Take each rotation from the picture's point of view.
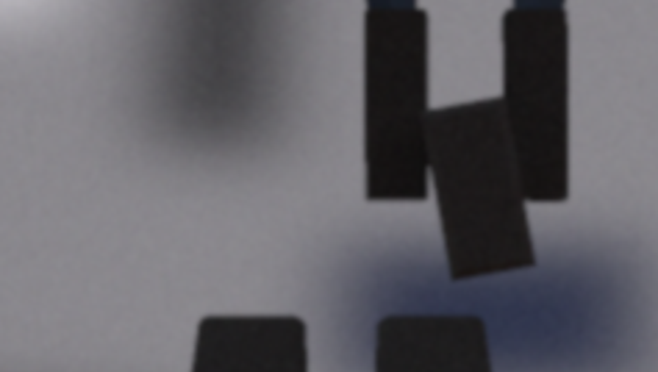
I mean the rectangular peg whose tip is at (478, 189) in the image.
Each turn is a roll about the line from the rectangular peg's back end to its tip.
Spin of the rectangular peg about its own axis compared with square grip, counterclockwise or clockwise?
counterclockwise
